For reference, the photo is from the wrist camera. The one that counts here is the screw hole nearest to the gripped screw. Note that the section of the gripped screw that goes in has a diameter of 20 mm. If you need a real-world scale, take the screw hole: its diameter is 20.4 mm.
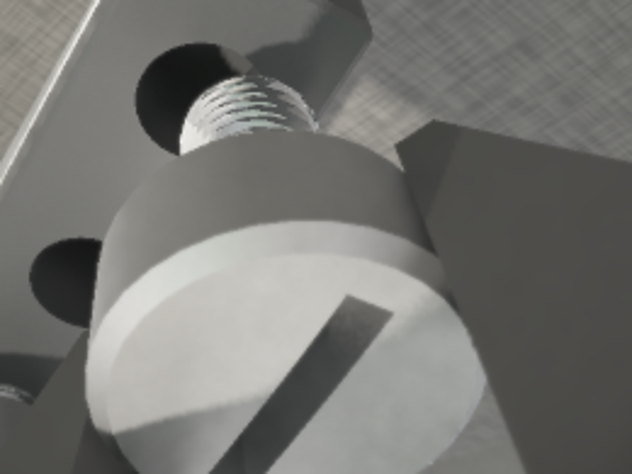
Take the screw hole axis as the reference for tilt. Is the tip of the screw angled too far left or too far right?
Too far left
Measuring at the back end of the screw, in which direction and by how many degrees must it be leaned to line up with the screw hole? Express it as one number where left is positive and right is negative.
+3°
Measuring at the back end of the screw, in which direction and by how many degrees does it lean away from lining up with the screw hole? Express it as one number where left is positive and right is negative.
-3°
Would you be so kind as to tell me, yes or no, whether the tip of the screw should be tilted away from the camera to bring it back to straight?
No
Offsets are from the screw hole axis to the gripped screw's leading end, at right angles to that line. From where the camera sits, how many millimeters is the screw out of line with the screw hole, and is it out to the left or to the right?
7.2 mm, to the right
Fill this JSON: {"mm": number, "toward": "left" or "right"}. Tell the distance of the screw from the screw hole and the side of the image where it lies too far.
{"mm": 7.2, "toward": "right"}
